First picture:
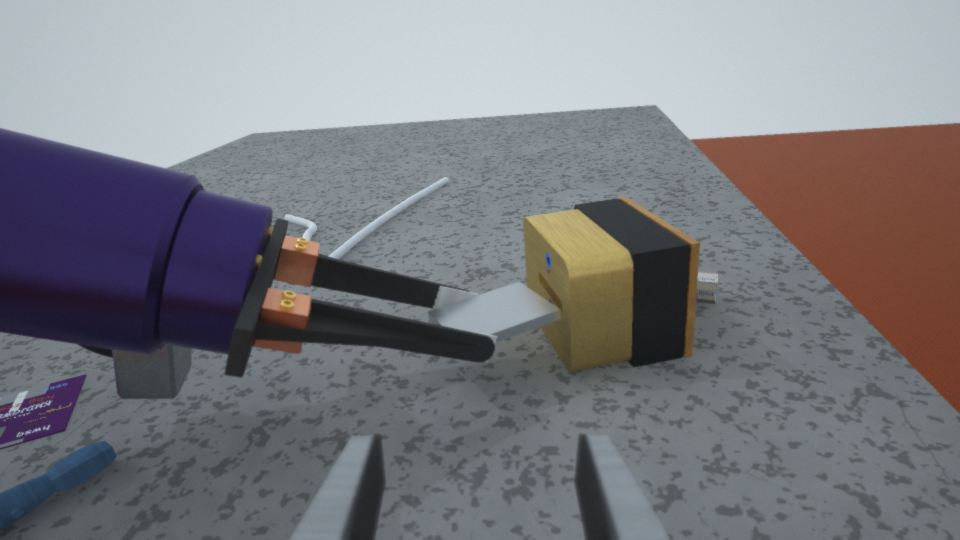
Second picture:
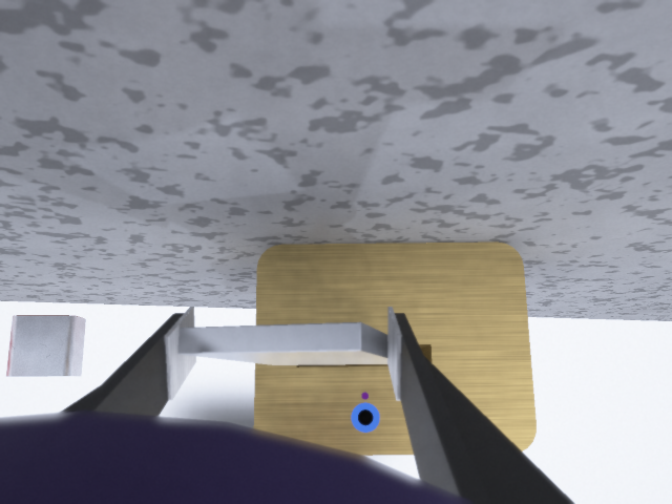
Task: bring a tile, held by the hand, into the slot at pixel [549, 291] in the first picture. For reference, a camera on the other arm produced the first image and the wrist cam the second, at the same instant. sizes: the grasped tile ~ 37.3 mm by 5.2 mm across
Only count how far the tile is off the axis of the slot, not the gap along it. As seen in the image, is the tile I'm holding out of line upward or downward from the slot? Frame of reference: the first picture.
downward
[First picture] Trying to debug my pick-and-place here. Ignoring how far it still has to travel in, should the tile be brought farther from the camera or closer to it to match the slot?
Farther
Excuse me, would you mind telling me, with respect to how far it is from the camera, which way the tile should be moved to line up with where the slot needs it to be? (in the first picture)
Farther from the camera
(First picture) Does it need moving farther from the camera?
Yes.
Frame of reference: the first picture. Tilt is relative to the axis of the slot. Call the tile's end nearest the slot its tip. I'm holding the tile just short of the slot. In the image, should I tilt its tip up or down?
Down
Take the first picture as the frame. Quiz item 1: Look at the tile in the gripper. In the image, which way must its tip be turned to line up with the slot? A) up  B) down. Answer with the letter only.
B
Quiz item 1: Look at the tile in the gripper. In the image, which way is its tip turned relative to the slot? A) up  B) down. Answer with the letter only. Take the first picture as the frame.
A
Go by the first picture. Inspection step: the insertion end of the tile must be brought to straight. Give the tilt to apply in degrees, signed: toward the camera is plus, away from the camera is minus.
14°
